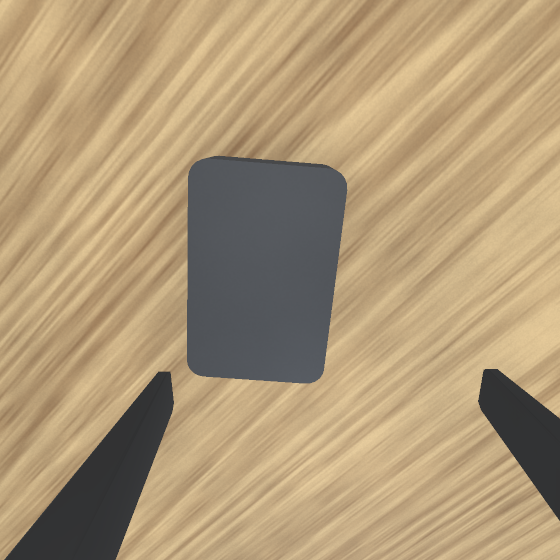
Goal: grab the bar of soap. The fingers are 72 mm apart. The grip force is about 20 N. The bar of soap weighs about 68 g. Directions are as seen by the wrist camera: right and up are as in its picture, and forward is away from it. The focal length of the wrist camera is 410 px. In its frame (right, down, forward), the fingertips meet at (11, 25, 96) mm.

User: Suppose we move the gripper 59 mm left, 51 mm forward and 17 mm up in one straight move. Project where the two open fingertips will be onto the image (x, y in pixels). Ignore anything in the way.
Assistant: (44, 302) and (245, 301)

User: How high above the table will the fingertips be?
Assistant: 17 mm

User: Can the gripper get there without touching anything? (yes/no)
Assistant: no

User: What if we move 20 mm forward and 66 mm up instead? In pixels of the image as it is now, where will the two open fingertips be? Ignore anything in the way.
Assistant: (190, 136) and (446, 133)

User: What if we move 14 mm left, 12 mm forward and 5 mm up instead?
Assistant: (133, 355) and (405, 353)
